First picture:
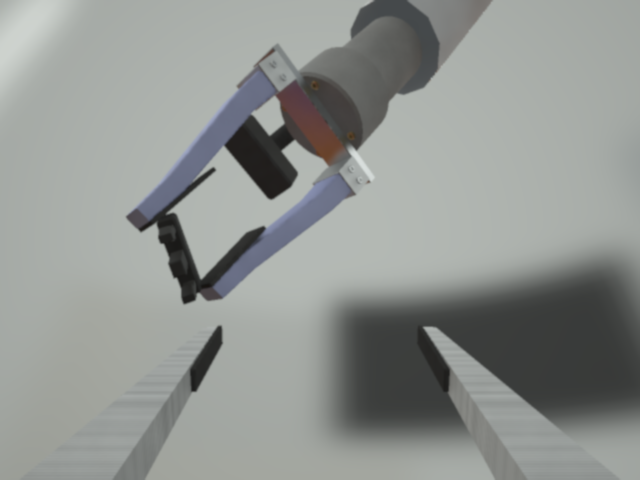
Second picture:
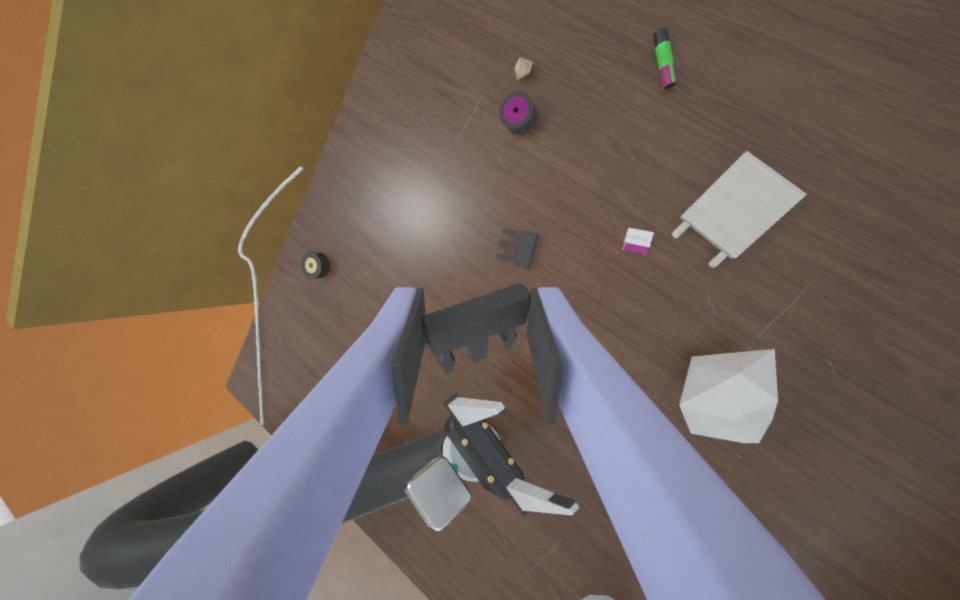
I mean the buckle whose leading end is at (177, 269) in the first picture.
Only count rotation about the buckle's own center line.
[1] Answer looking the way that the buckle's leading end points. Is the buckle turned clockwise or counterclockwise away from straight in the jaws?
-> counterclockwise

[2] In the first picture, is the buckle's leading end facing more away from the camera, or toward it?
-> toward

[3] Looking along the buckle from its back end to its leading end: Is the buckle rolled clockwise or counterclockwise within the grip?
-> counterclockwise
